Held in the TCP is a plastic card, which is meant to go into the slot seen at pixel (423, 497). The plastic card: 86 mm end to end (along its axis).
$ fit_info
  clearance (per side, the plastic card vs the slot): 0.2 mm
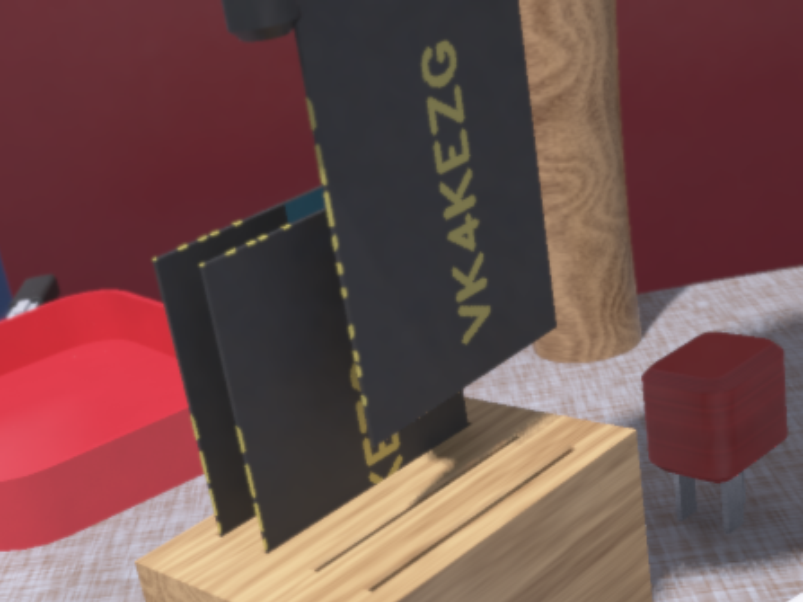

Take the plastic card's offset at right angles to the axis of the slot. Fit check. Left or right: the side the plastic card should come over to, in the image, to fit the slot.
Left

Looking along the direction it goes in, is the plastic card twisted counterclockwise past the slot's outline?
Yes.

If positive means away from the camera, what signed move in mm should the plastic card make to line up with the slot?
-11.8 mm

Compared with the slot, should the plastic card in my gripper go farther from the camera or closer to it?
It should go closer to the camera.
